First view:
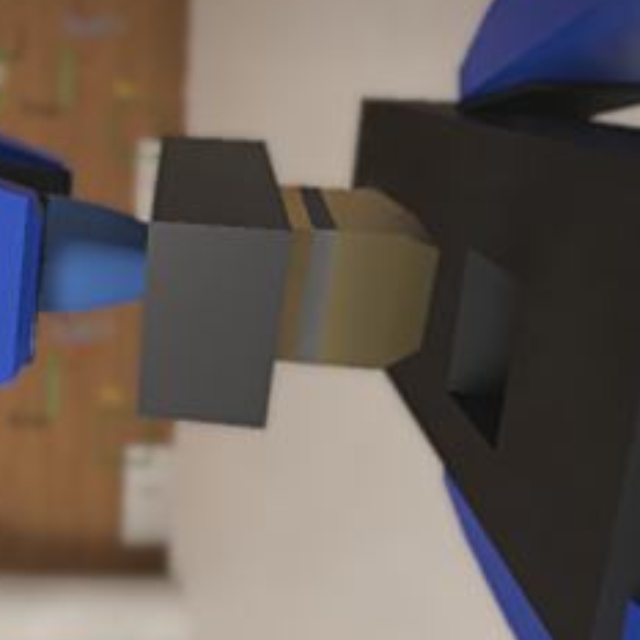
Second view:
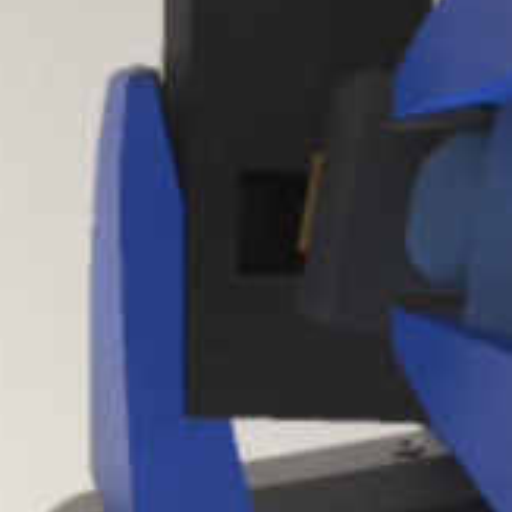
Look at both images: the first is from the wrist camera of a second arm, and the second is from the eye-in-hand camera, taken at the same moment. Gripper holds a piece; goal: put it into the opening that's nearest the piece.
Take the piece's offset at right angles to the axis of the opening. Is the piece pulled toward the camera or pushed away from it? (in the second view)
pushed
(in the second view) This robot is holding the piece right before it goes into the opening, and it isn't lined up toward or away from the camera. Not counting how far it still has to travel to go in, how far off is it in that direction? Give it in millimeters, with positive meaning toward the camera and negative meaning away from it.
-4.5 mm
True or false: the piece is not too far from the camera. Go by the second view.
False
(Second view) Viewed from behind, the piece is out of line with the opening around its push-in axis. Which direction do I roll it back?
Counterclockwise
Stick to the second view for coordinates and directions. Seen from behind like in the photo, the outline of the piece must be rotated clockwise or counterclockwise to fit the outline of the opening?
counterclockwise
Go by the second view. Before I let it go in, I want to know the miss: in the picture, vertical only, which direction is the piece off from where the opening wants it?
Up
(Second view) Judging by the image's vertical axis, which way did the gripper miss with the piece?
Up
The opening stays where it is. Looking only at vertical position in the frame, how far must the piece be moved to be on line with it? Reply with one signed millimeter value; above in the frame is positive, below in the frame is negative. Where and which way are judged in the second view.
-1.7 mm
